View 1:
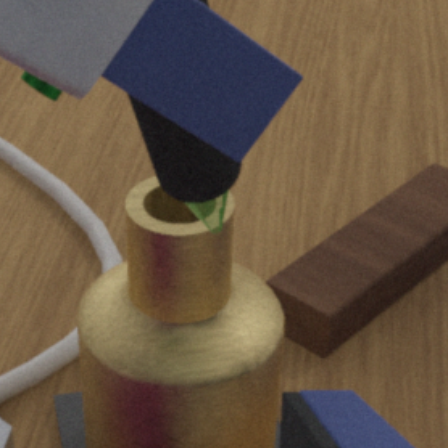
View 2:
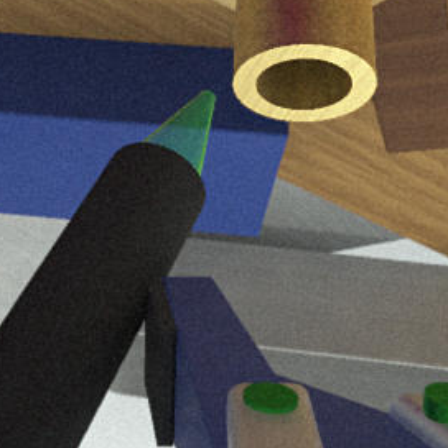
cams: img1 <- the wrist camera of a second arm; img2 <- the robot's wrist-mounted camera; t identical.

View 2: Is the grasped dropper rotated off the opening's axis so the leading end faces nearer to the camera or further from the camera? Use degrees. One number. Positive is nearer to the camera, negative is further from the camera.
-22
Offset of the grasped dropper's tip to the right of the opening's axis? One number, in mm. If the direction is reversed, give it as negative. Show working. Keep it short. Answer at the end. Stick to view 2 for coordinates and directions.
Leading end at (208, 96), opening at (303, 85)
Gap along the axis ≈ 3.2 mm
Pushed straight in, it lands at (209, 78)
Its miss has a component of 94.5 px to the left
Scale that way ≈ 6.62 px/mm
Offset = 94.5 / 6.62 = 14.3 mm
So: -14.3
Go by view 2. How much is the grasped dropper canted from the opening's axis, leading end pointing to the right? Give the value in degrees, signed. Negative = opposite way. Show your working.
Leading end at (208, 96)
50 mm back along its center line: (70, 328)
If it were straight, that would be at (190, 425)
The difference has a component of 109.8 px to the left
At about 8.22 px/mm, that's 109.8 / 8.22 = 13.4 mm
Its rear end leans asin(13.4 / 50) = 16° that way, so its leading end points to the right
So: 16
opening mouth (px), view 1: (179, 202)
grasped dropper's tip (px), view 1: (215, 228)
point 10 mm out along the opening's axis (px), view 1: (179, 160)
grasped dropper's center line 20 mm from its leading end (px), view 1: (200, 173)
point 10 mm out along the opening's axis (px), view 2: (304, 141)
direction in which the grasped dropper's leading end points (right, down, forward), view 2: [0.43, -0.56, 0.71]
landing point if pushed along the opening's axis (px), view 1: (215, 242)
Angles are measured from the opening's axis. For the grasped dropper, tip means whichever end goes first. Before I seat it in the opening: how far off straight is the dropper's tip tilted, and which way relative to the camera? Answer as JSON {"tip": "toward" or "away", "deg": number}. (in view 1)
{"tip": "away", "deg": 26}
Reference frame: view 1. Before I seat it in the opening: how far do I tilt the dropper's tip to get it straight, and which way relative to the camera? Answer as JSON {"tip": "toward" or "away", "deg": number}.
{"tip": "toward", "deg": 26}
